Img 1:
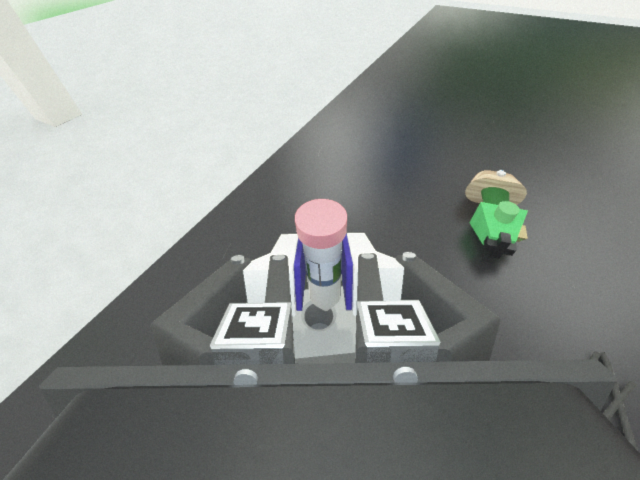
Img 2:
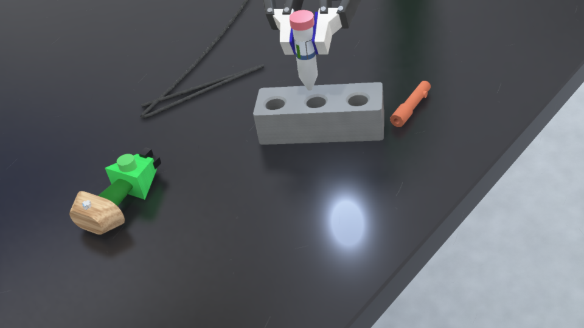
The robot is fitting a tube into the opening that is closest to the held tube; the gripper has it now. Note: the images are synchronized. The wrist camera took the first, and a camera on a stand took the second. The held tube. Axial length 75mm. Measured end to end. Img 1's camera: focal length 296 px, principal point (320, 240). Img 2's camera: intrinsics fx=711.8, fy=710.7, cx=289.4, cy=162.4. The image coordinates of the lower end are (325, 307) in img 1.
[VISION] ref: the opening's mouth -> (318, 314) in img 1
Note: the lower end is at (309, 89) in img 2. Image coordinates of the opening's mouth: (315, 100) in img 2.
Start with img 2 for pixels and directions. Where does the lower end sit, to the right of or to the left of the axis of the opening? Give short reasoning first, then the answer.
Lower end at (309, 89), opening at (315, 100)
Gap along the axis ≈ 12.0 mm
Pushed straight in, it lands at (311, 99)
Its miss has a component of 4.3 px to the left
Scale that way ≈ 1.09 px/mm
Offset = 4.3 / 1.09 = 3.9 mm
=> left
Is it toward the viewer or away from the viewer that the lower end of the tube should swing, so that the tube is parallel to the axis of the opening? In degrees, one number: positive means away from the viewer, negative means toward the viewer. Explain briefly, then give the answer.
If it were straight, the tube would be seen about 56° from end-on
It's seen about 55° from end-on
Its rear end leans 56 - 55 = 1° toward the viewer, so its lower end points away from the viewer
=> -1
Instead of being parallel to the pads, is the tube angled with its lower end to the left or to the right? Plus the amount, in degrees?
1° left
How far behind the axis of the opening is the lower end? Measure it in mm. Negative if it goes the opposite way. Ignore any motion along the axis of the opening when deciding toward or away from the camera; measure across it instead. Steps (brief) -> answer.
Img 2: lower end at (309, 89), opening at (315, 100)
Img 1: lower end at (325, 307), opening at (318, 314)
Let g be the gap along the axis, d the offset away from img 2's camera, and s the offset to the right in img 2
s ≈ -3.9 mm
In img 2 it looks 11.3 mm out along the axis: 0.82 g + 0.58 d = 11.3
In img 1 it looks 3.6 mm out along the axis: 0.43 g - 0.88 d - 0.2 s = 3.6
Solving: g = 11.9 mm, d = 2.6 mm
=> 2.6
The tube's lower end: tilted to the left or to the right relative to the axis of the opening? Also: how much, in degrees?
1° left
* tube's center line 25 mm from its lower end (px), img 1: (324, 284)
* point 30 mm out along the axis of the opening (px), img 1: (317, 289)
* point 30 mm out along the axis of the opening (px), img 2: (312, 73)
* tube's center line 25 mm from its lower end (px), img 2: (307, 66)
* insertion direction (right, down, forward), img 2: [0.14, 0.76, 0.64]
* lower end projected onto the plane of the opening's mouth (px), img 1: (325, 316)
